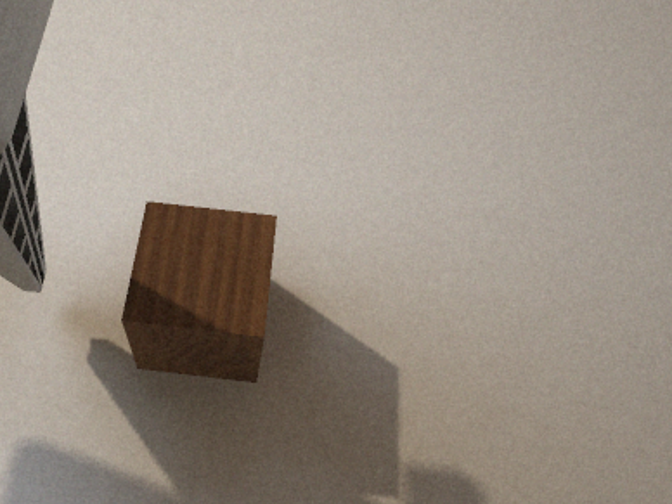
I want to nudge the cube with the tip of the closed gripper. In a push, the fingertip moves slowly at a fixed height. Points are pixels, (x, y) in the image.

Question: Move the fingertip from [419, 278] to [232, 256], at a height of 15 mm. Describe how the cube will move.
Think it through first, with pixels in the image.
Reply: In the image, it goes mostly left.
The center of mass is at [203, 295]. Projected to the push's height, it's at [204, 302].
The push's line passes above the center of mass.
Pushing left, above the center of mass, turns it counterclockwise.
Answer: It slides, and turns counterclockwise by about 20° (seen from above).
